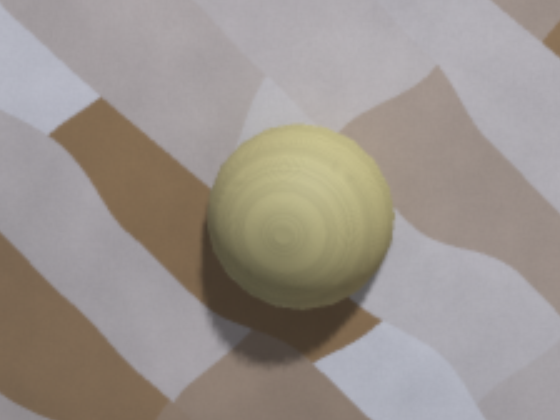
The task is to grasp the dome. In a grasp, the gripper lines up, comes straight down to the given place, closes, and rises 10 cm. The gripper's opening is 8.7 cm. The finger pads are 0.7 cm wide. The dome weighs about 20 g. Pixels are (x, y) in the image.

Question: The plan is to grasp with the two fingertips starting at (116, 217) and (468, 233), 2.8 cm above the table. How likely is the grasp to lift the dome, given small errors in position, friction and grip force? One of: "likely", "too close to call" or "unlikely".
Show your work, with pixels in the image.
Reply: Way in: clear.
Between the pads: nothing. They close 0.2 cm short of it.
Answer: unlikely
